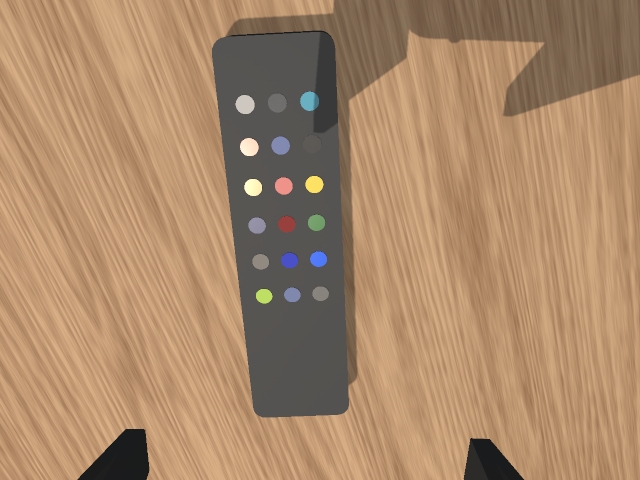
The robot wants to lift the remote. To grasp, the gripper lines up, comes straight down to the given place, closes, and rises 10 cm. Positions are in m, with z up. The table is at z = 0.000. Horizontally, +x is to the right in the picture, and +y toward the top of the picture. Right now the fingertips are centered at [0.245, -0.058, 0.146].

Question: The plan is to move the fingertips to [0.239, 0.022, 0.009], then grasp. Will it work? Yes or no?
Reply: No

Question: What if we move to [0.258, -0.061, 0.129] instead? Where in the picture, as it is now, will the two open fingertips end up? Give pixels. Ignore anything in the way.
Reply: [231, 404] and [507, 412]
